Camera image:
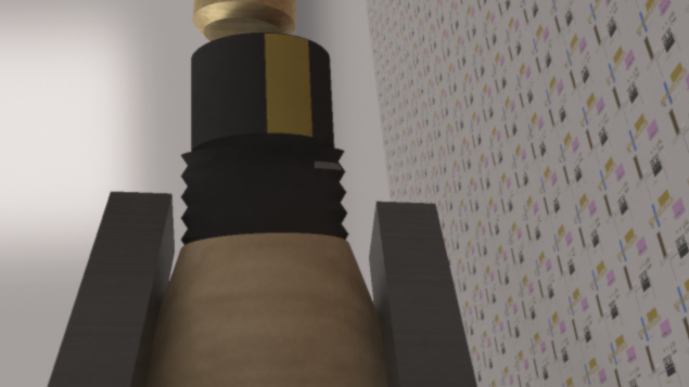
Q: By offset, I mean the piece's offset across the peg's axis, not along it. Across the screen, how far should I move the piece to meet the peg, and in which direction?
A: 3.1 mm to the left
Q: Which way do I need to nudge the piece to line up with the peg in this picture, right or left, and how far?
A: Left, 3.1 mm
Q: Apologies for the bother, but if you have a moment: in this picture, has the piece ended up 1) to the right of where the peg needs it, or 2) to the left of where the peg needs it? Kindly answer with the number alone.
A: 1
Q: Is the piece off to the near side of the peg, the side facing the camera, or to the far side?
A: far
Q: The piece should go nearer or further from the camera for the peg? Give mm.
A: Nearer, 1.2 mm.
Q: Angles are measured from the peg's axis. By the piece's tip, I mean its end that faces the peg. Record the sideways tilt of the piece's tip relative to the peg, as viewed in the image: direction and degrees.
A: Left, 4°
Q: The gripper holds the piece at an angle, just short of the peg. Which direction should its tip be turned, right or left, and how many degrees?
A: Right, 4 degrees
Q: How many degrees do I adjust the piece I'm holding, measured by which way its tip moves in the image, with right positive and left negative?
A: 4°
